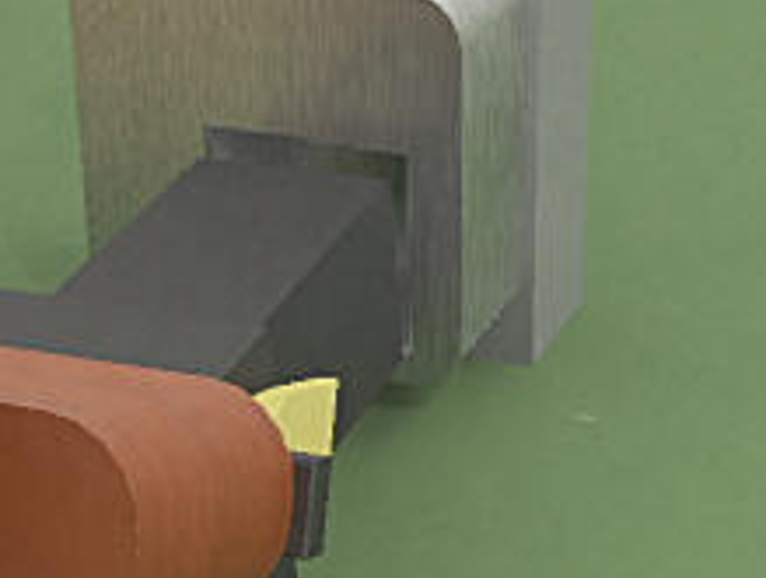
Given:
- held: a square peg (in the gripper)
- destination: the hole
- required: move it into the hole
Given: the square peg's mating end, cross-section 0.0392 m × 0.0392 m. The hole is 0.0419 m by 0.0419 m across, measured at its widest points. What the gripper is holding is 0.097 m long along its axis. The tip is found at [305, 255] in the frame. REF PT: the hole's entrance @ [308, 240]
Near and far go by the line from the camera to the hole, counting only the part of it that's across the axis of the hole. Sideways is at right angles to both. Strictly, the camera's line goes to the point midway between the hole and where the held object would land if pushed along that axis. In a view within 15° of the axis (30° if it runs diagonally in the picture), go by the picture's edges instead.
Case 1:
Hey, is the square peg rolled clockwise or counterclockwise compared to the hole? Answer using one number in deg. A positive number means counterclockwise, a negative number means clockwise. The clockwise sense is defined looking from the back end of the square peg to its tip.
+2
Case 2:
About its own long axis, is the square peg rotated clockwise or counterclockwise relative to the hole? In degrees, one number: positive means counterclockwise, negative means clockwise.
+2
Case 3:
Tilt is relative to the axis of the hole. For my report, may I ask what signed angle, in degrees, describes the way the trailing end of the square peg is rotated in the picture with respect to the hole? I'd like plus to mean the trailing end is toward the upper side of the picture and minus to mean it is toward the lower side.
-3°
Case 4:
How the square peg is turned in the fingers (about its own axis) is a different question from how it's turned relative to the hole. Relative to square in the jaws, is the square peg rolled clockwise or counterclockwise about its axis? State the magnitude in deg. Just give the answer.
0°
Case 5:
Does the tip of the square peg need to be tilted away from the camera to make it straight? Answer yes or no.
yes
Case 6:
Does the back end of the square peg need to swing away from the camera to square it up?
No
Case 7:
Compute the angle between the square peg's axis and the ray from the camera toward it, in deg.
39
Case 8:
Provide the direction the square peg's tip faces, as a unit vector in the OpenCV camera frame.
[0.28, -0.48, 0.83]
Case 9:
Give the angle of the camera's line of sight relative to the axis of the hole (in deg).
34
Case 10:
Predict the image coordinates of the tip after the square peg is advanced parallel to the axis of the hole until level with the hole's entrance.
[323, 239]
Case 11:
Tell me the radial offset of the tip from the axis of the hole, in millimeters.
3.5
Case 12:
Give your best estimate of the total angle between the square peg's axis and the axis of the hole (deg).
5
